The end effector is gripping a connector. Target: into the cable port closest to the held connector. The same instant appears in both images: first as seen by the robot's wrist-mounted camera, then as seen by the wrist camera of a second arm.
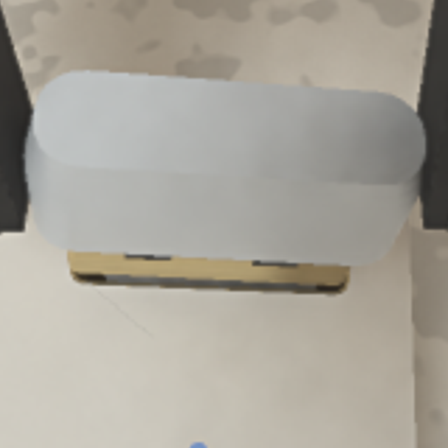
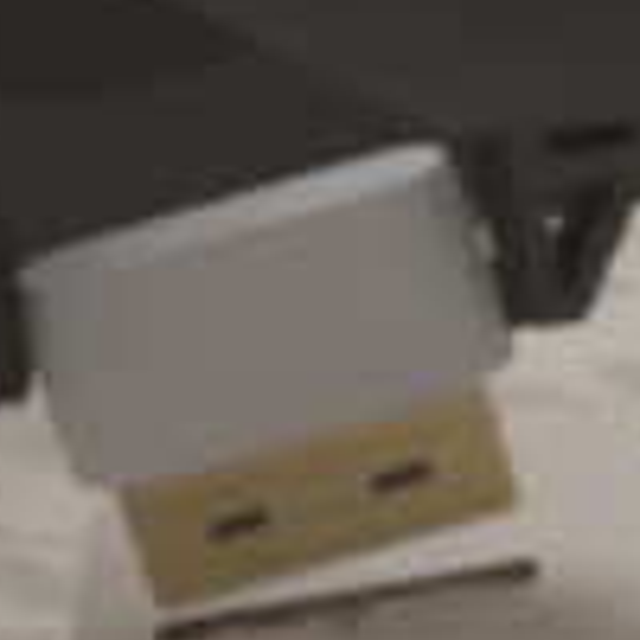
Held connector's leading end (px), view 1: (209, 260)
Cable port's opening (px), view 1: (210, 266)
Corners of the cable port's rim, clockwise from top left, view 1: (78, 240), (345, 252), (345, 291), (72, 280)
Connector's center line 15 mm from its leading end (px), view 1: (220, 198)
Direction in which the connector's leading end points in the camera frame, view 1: [-0.13, 0.46, 0.88]
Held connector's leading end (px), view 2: (339, 553)
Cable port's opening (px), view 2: (348, 602)
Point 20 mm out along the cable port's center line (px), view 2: (297, 365)
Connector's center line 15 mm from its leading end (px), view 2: (282, 379)
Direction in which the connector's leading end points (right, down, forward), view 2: [0.26, 0.85, 0.47]
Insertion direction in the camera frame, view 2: [0.16, 0.86, 0.48]
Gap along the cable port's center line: 3.8 mm
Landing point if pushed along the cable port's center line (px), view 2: (348, 597)
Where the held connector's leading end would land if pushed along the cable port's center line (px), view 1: (209, 274)
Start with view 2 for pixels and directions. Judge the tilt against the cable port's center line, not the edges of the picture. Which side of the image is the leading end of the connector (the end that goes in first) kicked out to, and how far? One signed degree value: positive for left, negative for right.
-6°
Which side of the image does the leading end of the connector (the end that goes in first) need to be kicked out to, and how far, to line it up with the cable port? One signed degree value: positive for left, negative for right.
6°
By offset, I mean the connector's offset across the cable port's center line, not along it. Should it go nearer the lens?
Yes
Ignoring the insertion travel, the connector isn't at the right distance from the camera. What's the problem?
It's too far from the camera.
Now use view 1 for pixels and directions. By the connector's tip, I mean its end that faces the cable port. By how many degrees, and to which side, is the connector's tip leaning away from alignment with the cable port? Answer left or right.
6 degrees, left
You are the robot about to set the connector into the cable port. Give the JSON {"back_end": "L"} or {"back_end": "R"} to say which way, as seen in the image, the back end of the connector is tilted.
{"back_end": "R"}
